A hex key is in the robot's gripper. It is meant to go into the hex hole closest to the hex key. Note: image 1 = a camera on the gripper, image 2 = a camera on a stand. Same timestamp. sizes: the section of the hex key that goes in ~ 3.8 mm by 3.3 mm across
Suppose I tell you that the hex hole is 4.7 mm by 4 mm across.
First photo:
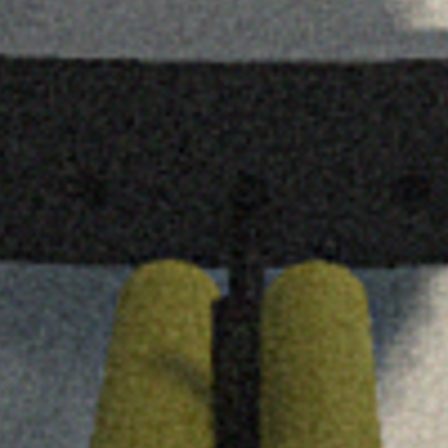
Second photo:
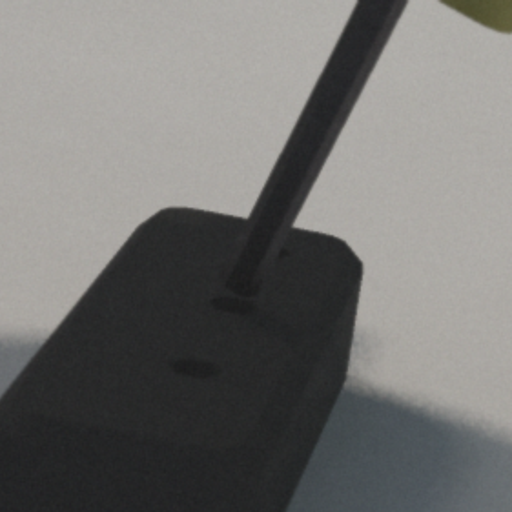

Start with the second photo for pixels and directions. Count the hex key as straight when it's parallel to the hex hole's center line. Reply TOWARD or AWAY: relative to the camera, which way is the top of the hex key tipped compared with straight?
TOWARD
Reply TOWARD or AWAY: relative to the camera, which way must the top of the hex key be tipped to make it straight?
AWAY
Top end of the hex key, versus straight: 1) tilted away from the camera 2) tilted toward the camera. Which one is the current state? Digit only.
2
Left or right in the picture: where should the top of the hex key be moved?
Left
